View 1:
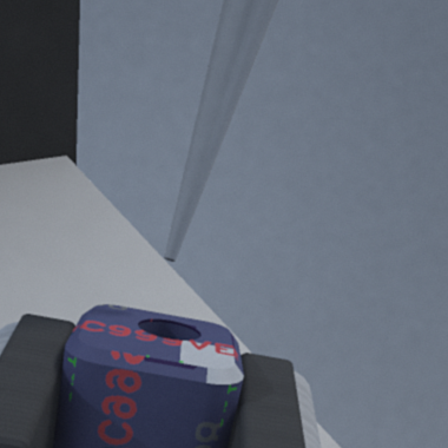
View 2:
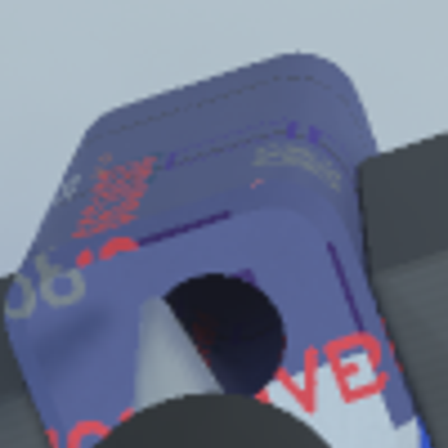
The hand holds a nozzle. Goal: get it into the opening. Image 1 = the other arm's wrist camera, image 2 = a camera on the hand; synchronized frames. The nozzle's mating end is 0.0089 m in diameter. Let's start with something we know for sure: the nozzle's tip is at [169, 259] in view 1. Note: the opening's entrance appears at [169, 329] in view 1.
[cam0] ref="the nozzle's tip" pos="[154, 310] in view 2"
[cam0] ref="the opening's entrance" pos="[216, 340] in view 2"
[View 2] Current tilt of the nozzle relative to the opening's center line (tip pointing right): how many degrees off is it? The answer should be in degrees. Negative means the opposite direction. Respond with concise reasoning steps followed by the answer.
Tip at [154, 310]
30 mm back along its center line: [184, 430]
If it were straight, that would be at [115, 442]
The difference has a component of 69.6 px right
At about 17.83 px/mm, that's 69.6 / 17.83 = 3.9 mm
Its rear end leans asin(3.9 / 30) = 7° that way, so its tip points left
Answer: -7
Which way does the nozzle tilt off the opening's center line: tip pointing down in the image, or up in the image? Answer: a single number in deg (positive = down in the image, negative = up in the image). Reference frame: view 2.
1
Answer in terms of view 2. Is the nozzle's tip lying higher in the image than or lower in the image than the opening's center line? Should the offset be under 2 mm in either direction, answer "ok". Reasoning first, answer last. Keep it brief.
Tip at [154, 310], opening at [216, 340]
Gap along the axis ≈ 9.0 mm
Pushed straight in, it lands at [164, 277]
Its miss has a component of 64.3 px up in the image
Scale that way ≈ 14.19 px/mm
Offset = 64.3 / 14.19 = 4.5 mm
Answer: higher
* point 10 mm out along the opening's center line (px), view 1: [181, 262]
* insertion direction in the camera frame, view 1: [-0.18, 0.91, 0.37]
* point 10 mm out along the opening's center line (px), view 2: [208, 379]
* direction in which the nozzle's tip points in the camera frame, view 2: [-0.25, -0.28, 0.93]
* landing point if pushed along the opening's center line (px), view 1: [159, 317]
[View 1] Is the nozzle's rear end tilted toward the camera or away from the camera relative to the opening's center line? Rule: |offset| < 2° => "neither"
neither
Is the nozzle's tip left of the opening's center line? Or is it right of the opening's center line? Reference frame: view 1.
left
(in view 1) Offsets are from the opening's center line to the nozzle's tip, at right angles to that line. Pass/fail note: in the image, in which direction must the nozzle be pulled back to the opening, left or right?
Right
